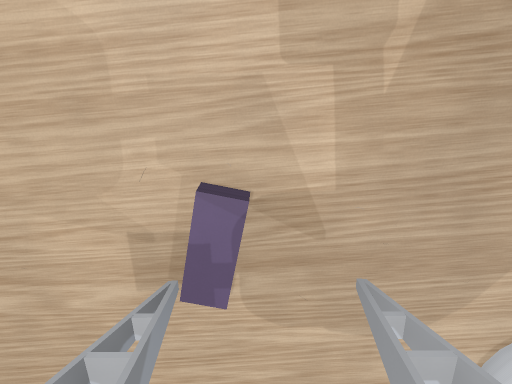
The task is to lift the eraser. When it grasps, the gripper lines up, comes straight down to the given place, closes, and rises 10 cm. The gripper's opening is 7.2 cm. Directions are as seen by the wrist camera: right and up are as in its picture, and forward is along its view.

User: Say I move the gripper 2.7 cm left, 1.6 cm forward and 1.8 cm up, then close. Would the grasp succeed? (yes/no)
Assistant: yes

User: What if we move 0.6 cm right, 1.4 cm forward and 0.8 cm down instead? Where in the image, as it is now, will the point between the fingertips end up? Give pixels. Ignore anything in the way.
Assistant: [279, 293]

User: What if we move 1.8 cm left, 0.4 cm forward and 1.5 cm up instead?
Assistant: [222, 245]
